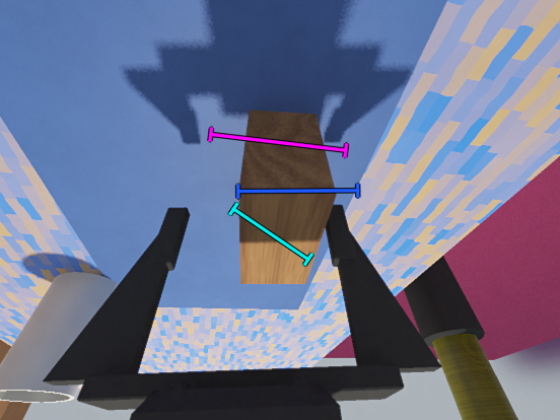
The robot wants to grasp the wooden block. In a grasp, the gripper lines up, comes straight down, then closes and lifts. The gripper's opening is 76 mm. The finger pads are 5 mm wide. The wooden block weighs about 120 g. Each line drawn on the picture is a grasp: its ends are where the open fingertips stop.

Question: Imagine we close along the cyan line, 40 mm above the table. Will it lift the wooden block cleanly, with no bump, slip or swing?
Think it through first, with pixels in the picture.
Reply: Open fingertips: (233, 208) and (308, 259)
Way in: clear.
The fingers overlap it by 22 mm from their tips.
They meet a corner or a slope.
That's too steep for friction to hold.
Answer: No
